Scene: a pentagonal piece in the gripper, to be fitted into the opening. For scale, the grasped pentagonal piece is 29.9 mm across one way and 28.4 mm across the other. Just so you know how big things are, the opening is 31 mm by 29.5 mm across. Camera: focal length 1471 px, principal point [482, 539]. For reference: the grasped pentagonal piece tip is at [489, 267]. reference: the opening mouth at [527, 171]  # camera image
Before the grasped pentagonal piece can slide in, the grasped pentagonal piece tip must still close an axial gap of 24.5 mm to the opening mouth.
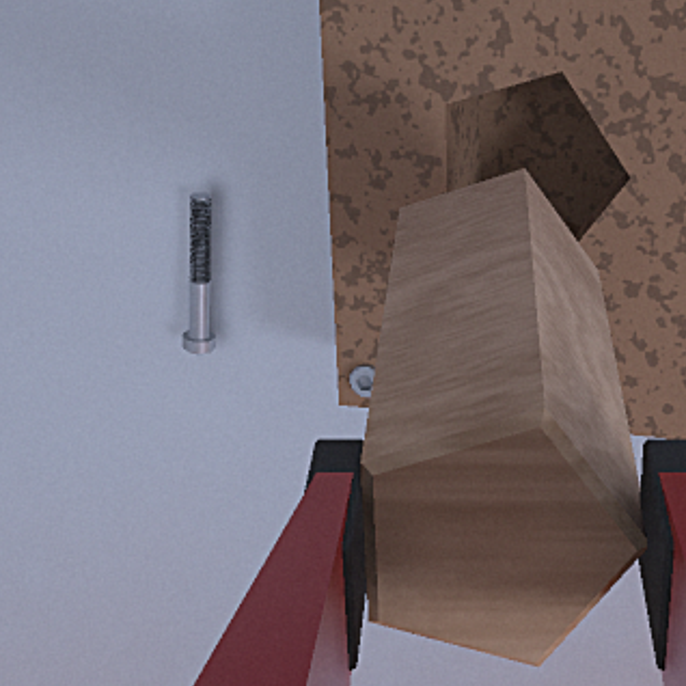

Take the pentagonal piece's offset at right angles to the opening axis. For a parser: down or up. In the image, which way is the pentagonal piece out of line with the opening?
down
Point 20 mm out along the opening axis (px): [499, 207]

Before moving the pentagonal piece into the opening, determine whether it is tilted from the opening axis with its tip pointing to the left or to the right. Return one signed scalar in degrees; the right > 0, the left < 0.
-13

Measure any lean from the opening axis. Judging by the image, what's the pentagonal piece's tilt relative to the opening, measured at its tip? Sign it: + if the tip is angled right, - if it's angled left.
-13°

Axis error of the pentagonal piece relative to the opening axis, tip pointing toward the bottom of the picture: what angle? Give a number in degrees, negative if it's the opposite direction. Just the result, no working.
-1
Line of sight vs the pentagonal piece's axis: 20 degrees
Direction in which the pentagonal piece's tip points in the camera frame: [0.00, -0.51, 0.86]

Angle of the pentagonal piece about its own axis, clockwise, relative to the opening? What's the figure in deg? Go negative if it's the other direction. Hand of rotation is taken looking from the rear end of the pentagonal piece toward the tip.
0
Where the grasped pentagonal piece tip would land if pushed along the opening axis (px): [524, 218]
